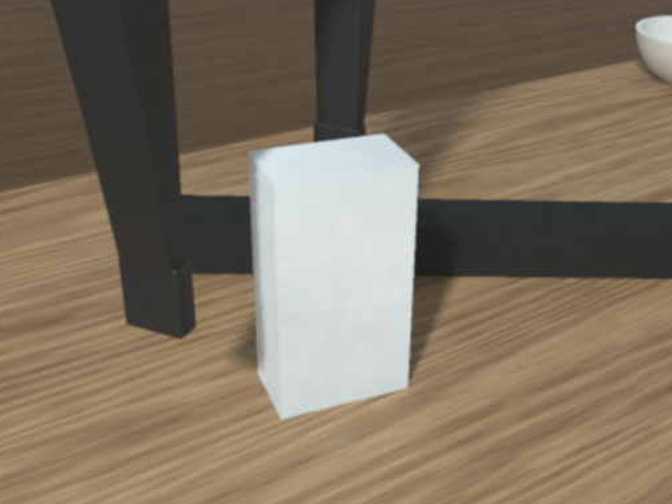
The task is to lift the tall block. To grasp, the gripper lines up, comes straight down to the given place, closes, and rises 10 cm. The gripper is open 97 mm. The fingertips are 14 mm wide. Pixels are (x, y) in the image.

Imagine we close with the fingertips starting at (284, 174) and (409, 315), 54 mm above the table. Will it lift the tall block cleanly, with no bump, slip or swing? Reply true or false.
true
